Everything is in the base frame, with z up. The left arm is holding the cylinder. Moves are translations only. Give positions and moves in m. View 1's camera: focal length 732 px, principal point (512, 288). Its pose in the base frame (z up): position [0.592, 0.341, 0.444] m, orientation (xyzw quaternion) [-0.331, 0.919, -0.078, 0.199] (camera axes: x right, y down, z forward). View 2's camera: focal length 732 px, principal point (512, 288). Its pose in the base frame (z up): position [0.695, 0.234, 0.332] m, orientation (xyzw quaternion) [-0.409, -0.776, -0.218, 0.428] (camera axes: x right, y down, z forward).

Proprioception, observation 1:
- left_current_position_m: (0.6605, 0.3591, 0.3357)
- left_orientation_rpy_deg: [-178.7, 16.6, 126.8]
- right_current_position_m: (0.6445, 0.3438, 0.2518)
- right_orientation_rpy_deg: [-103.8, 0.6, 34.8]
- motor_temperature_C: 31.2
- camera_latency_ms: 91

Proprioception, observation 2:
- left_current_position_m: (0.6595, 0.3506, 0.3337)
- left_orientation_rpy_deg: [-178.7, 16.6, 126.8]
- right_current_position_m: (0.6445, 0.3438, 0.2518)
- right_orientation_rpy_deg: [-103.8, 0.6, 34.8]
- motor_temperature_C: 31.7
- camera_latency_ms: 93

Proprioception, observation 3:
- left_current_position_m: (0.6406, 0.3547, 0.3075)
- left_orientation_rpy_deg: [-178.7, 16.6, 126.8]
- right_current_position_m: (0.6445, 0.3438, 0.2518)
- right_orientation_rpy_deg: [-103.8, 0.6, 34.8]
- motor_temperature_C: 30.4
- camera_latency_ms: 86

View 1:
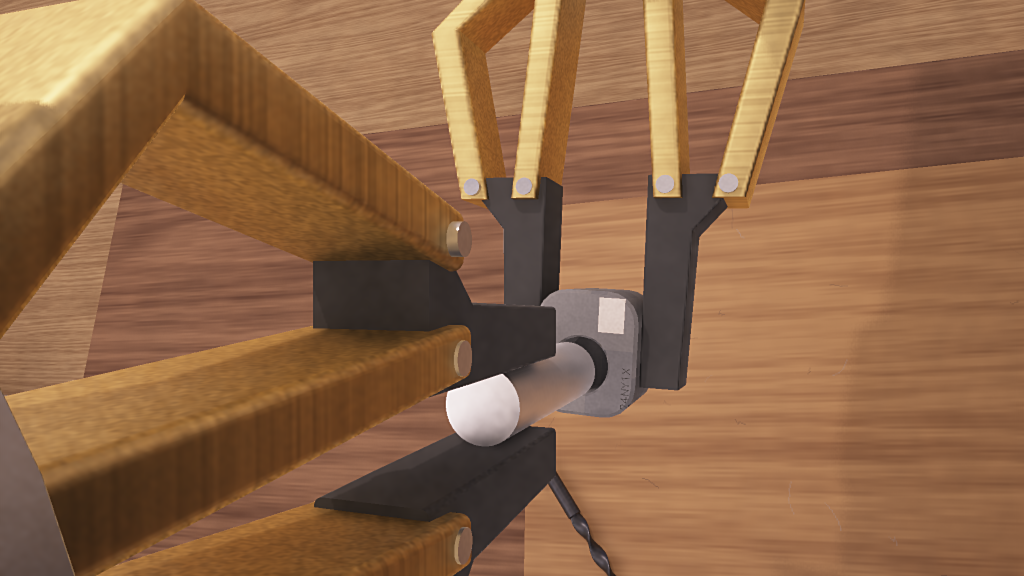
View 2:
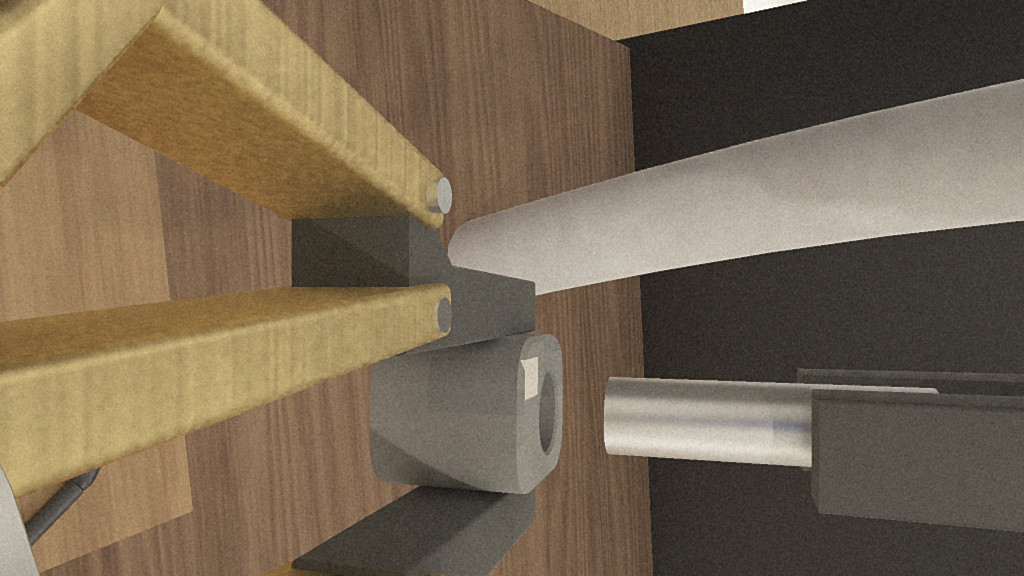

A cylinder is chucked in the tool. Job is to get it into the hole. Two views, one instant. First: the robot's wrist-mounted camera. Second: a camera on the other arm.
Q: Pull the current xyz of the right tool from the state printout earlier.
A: (0.6445, 0.3438, 0.2518)
